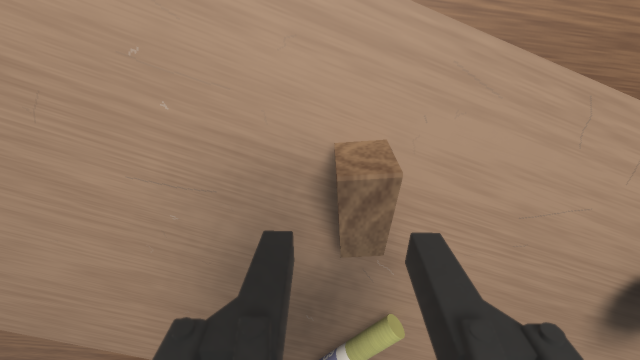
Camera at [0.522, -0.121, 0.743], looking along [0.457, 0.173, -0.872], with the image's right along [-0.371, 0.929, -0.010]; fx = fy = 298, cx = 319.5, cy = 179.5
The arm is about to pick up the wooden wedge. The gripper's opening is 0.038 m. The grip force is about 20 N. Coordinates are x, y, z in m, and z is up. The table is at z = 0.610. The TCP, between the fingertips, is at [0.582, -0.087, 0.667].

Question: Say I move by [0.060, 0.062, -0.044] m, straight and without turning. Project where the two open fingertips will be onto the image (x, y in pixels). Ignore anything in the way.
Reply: [365, 298] and [430, 299]

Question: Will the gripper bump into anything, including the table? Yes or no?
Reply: No

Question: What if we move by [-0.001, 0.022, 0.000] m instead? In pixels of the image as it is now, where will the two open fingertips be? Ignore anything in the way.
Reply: [353, 263] and [463, 264]
